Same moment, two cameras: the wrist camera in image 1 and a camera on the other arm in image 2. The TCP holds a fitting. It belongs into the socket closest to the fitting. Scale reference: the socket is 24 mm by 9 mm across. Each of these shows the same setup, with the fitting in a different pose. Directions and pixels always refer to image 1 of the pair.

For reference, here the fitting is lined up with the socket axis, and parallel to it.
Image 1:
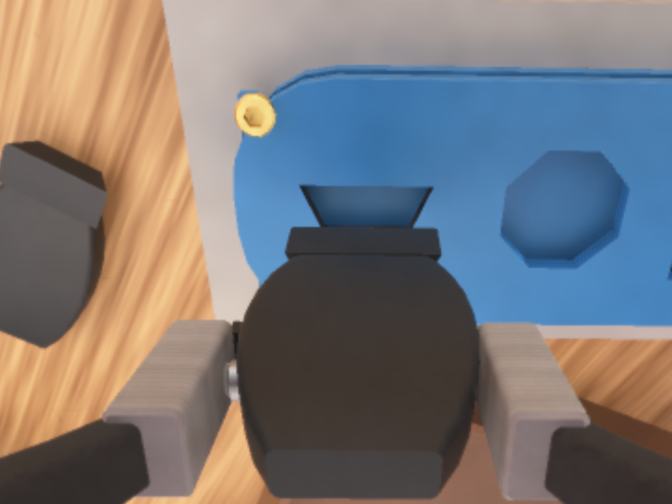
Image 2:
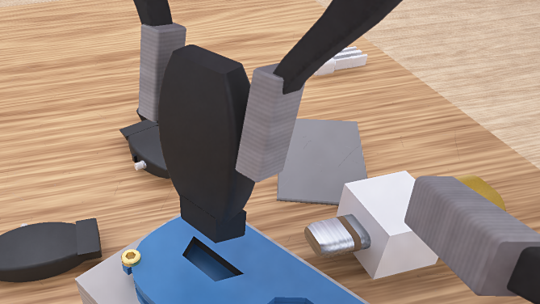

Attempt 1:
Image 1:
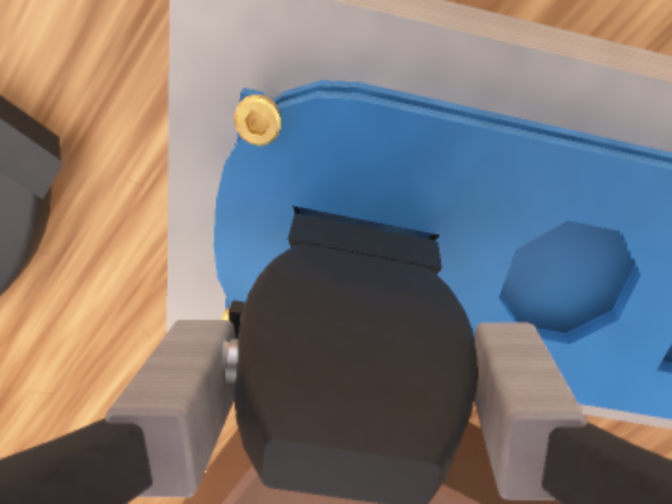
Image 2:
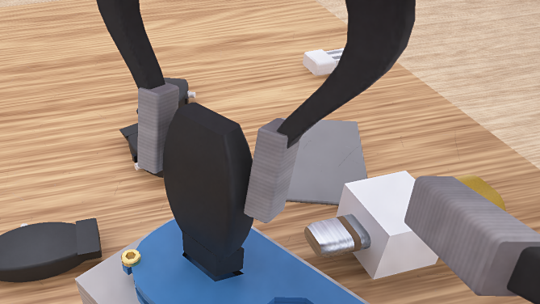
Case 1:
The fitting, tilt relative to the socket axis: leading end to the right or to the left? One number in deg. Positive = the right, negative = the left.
0
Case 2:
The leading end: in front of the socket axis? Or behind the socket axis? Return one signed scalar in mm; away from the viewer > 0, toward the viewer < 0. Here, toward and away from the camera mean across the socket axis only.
-0.1
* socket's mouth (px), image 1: (362, 246)

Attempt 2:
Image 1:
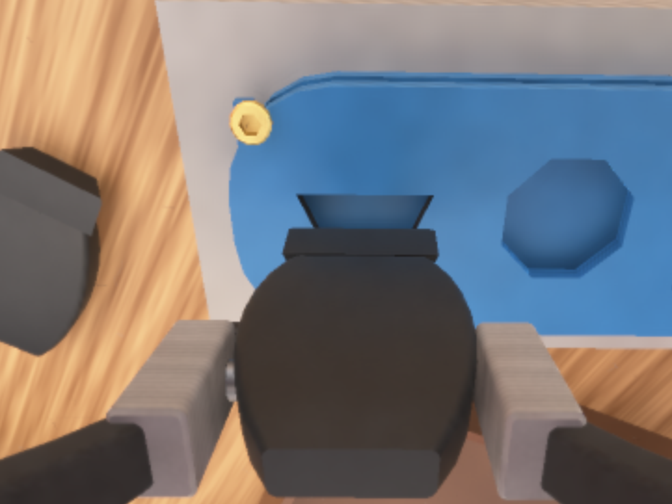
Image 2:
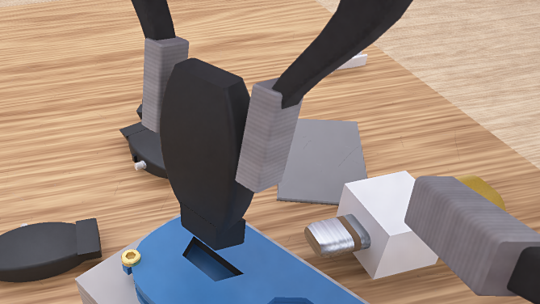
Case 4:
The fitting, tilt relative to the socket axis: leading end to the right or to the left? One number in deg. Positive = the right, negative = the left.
0
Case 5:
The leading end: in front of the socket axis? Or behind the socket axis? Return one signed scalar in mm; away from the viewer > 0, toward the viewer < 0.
-0.1
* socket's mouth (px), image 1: (365, 219)
